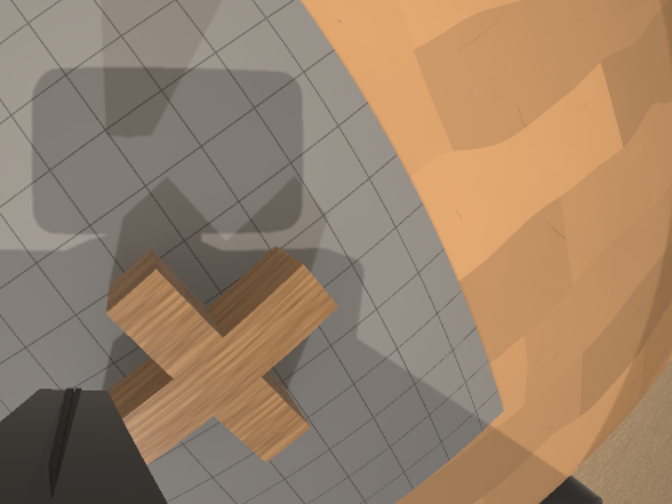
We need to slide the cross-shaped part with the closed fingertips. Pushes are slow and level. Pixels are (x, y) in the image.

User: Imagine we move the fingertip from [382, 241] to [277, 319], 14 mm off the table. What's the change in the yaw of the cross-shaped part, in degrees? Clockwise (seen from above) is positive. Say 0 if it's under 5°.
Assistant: 0
